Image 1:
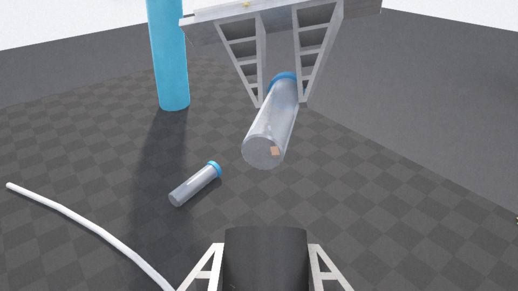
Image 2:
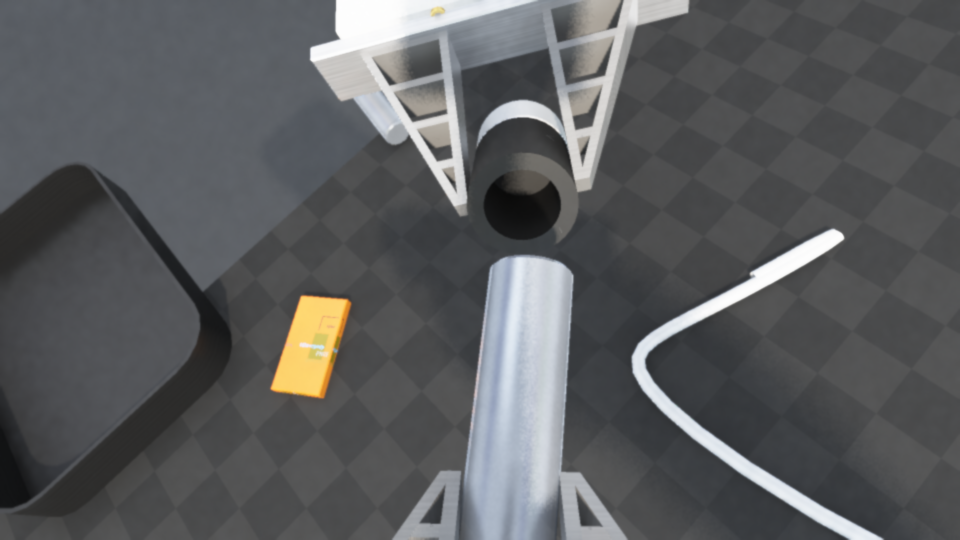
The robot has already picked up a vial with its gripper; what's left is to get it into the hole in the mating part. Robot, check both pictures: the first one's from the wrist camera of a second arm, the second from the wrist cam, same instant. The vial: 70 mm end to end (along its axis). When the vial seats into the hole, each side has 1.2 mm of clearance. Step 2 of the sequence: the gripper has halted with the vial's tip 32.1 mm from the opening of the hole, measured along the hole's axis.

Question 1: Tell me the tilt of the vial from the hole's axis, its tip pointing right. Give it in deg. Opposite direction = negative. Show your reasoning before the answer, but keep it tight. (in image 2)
Tip at x=531, y=270
50 mm back along its center line: x=509, y=505
If it were straight, that would be at x=537, y=439
The difference has a component of 30.9 px left
At about 5.73 px/mm, that's 30.9 / 5.73 = 5.4 mm
Its tail end leans asin(5.4 / 50) = 6° that way, so its tip points right
Final answer: 6
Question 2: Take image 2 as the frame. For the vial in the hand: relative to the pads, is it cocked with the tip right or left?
Right
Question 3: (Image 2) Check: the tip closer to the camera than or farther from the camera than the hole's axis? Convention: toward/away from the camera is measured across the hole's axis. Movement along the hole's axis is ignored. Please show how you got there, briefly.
Image 2: tip at x=531, y=270, hole at x=522, y=206
Image 1: tip at x=261, y=153, hole at x=265, y=231
Let g be the gap along the axis, d the offset away from image 2's camera, and s the offset to the right in image 2
s ≈ 2.0 mm
In image 2 it looks 14.7 mm out along the axis: 0.42 g + 0.91 d - 0.01 s = 14.7
In image 1 it looks 31.7 mm out along the axis: 0.99 g - 0.12 d - 0.02 s = 31.7
Solving: g = 32.2 mm, d = 1.3 mm
Final answer: Farther
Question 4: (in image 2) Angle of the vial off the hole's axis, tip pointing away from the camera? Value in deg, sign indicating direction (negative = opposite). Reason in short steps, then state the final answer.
If it were straight, the vial would be seen about 31° from end-on
It's seen about 67° from end-on
Its tail end leans 67 - 31 = 36° farther from the camera, so its tip points closer to the camera
Final answer: -36
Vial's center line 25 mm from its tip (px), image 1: x=273, y=125
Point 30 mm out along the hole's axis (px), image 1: x=265, y=157
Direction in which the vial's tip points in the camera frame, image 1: [-0.24, 0.53, -0.81]
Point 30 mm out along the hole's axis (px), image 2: x=522, y=261
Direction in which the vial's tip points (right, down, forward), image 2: [0.12, -0.92, 0.38]
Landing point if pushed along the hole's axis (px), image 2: x=529, y=209
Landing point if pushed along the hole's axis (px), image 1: x=261, y=231
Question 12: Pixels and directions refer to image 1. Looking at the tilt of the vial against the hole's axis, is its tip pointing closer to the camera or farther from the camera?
Closer
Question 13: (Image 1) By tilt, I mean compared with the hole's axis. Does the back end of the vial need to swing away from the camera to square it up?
No
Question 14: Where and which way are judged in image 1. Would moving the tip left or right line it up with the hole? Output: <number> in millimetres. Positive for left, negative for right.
-1.7
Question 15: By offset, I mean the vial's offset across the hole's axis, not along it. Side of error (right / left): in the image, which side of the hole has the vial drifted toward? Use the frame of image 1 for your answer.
Left
